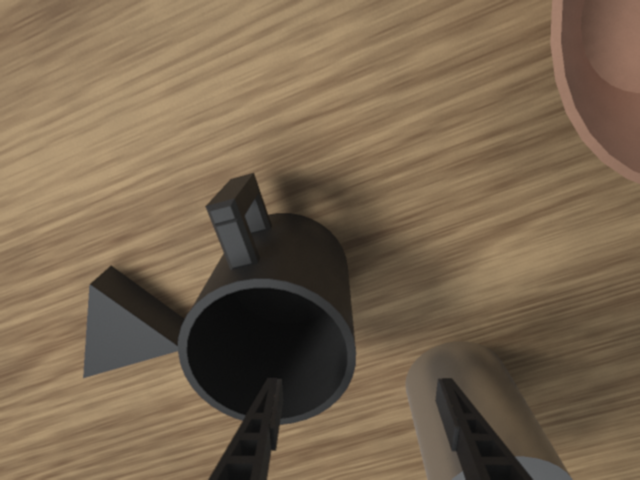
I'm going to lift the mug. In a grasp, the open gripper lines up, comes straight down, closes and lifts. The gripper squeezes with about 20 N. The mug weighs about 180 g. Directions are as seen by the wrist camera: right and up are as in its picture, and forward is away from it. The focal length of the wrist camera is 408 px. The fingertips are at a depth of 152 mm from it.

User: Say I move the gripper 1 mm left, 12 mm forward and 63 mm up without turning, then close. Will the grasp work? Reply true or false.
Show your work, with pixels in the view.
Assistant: Open fingertips: [283, 222] and [425, 221]
Their height above the table: 57 mm
Way in: clear.
Between the pads: nothing. They close 10 mm to the side of it.
Answer: false
